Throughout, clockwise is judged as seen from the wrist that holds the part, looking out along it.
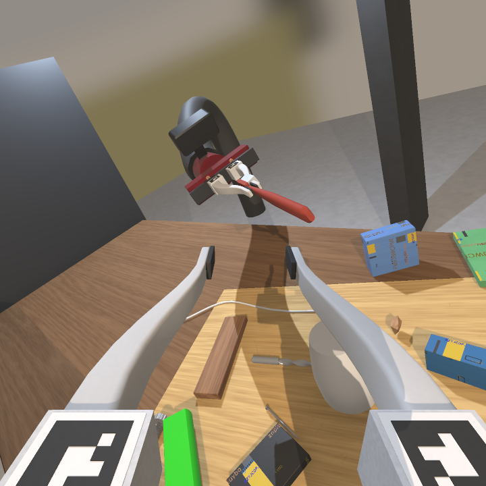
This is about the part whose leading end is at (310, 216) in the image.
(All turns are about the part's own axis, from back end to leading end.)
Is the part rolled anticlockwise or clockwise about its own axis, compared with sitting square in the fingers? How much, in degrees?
9° clockwise
